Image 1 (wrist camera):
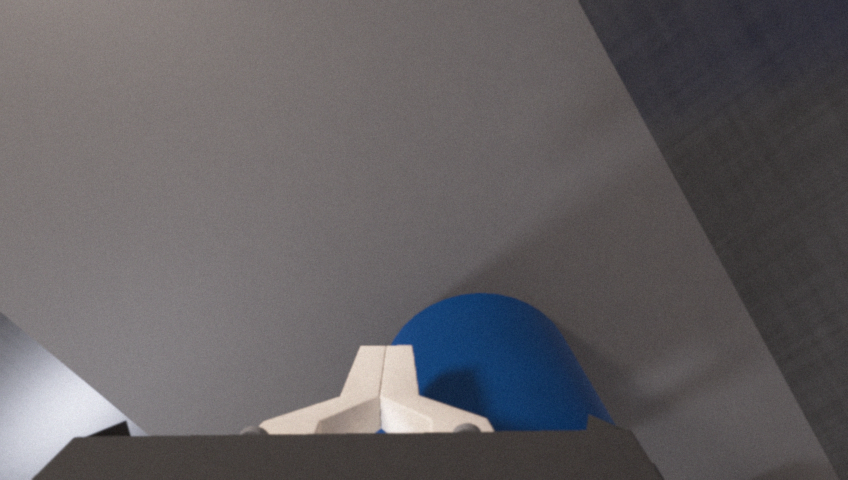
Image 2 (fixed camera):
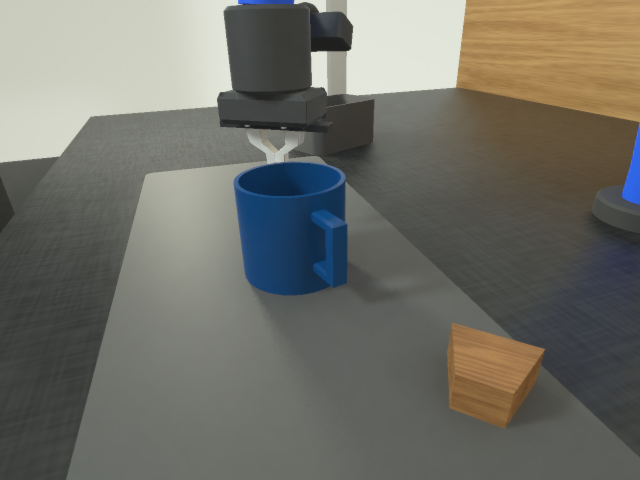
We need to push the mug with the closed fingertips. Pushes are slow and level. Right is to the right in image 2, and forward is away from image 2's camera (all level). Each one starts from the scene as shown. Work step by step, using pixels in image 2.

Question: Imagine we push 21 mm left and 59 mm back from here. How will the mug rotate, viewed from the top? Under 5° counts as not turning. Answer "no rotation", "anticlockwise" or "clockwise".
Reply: Center of mass: (296, 234)
Path: (278, 174) to (246, 198)
Looking along the push, its line passes 40 mm right of the center of mass.
Pushing on the right turns it counterclockwise.
Answer: anticlockwise

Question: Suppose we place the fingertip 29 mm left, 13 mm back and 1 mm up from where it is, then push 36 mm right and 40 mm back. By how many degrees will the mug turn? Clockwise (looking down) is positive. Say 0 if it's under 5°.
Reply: Center of mass: (296, 234)
Path: (245, 178) to (281, 193)
Looking along the push, its line passes 1 mm left of the center of mass.
That leaves almost no lever to turn it.
Answer: 0

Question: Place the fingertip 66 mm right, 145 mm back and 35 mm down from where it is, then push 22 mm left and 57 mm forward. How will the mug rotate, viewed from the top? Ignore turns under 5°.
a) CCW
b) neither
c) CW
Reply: Center of mass: (296, 234)
Path: (363, 292) to (328, 251)
Looking along the push, its line passes 17 mm right of the center of mass.
Pushing on the right turns it counterclockwise.
Answer: a

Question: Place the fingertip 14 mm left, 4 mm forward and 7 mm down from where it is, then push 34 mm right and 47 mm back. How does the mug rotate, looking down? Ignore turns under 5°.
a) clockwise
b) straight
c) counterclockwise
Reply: Center of mass: (296, 234)
Path: (265, 180) to (298, 198)
Looking along the push, its line passes 15 mm left of the center of mass.
Pushing on the left turns it clockwise.
Answer: a
